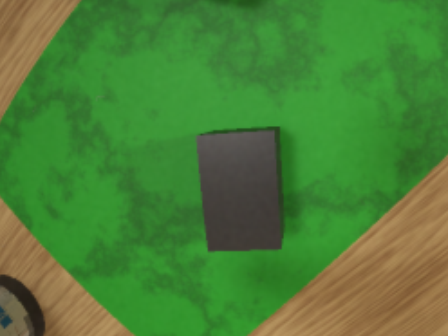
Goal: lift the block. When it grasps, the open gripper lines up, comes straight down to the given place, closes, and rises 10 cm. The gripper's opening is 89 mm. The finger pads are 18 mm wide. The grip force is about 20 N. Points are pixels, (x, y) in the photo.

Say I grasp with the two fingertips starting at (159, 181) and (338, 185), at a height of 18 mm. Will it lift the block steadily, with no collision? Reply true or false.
true
